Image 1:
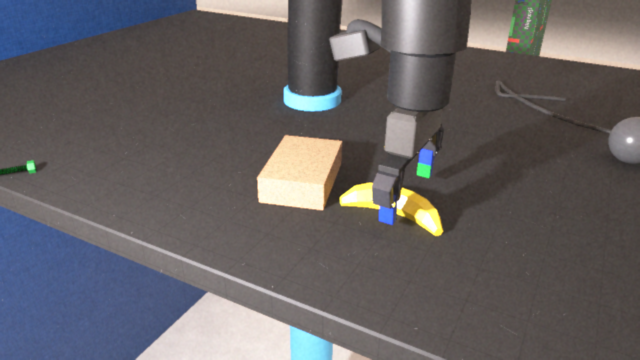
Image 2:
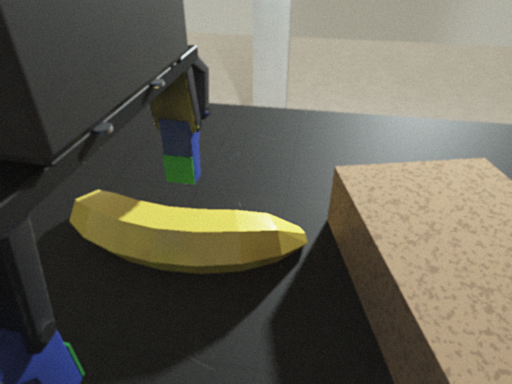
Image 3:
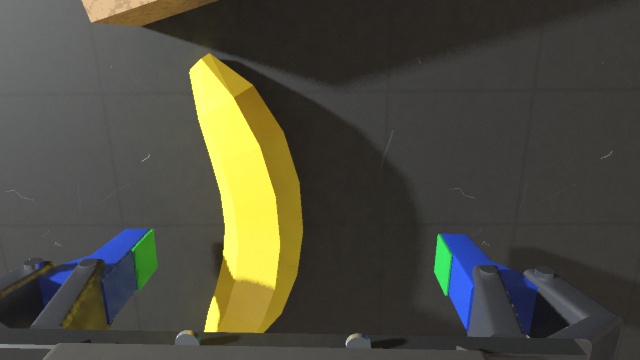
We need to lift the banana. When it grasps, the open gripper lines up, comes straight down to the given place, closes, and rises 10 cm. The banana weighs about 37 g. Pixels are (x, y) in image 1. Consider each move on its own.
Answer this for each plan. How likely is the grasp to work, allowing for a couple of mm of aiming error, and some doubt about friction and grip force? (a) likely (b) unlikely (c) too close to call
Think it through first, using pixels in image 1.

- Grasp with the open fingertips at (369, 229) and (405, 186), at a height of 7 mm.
Way in: clear.
The fingers overlap it by 16 mm from their tips.
Width at the pads: 26 mm
Once gripped, the pads press on it head-on.
Weight: about 37 g
Center of mass: (394, 202), 5 mm horizontally from the middle of where it's gripped
The pads can hold that.
Answer: a

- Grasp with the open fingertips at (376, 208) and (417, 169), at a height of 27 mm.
Way in: clear.
Between the pads: nothing. They close 4 mm short of it.
Answer: b

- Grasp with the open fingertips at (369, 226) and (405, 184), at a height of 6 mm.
Way in: clear.
The fingers overlap it by 17 mm from their tips.
Width at the pads: 27 mm
Once gripped, the pads press on it head-on.
Weight: about 37 g
Center of mass: (394, 202), 7 mm horizontally from the middle of where it's gripped
The pads can hold that.
Answer: a

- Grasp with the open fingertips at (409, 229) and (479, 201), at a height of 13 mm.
Way in: clear.
The fingers overlap it by 5 mm from their tips.
They meet a corner or a slope.
That's too steep for friction to hold.
Answer: b

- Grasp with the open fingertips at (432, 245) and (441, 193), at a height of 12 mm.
Way in: clear.
The fingers overlap it by 8 mm from their tips.
They meet a corner or a slope.
That's too steep for friction to hold.
Answer: b
